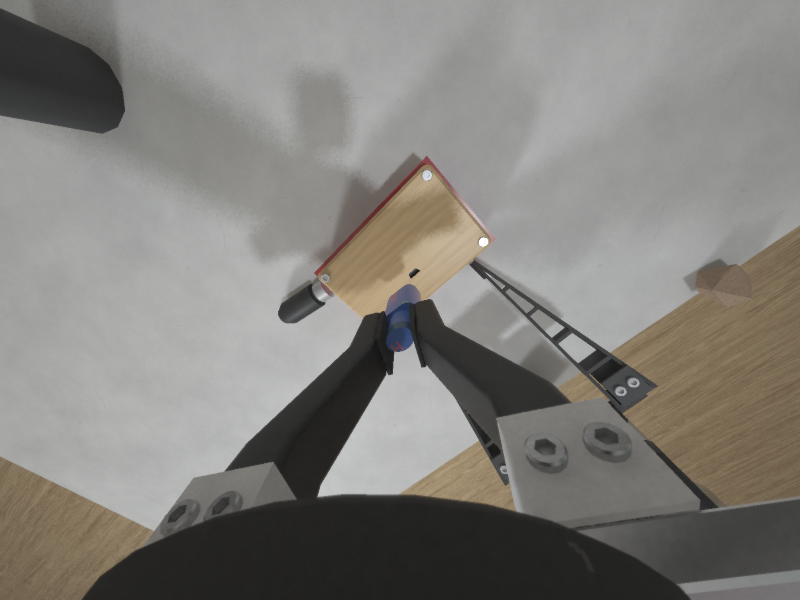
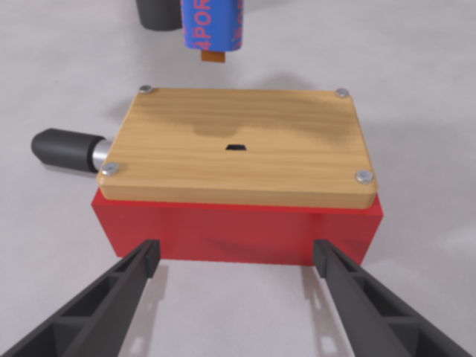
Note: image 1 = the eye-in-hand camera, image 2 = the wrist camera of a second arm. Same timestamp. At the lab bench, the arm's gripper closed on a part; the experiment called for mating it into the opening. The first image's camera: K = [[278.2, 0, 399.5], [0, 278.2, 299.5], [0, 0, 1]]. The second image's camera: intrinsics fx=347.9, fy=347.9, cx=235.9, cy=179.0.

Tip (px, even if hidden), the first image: x=404, y=296
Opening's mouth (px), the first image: x=413, y=273
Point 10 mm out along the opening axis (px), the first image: x=414, y=277
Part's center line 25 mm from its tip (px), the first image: x=403, y=310
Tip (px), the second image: x=213, y=60
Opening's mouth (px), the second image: x=236, y=147
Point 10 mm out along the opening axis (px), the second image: x=235, y=127
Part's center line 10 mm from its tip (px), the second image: x=213, y=28
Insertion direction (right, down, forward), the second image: [0.02, 0.69, 0.72]
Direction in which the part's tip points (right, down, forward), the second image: [-0.03, 0.75, 0.67]
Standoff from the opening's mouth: 35.5 mm
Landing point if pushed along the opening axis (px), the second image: x=219, y=144
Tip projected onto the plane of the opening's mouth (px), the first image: x=404, y=277

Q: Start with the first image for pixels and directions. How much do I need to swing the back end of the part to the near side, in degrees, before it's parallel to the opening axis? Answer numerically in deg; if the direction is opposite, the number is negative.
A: -5

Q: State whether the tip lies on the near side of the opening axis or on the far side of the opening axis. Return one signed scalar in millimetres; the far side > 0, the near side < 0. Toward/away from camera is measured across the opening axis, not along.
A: +3.0

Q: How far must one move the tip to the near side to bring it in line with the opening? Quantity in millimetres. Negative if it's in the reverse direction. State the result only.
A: +3.0
